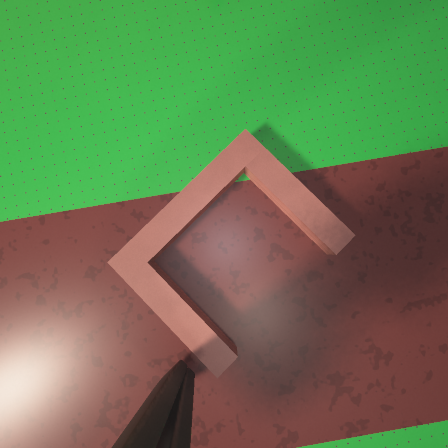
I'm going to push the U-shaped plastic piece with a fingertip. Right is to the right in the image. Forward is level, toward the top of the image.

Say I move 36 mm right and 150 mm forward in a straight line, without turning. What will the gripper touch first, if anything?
The U-shaped plastic piece
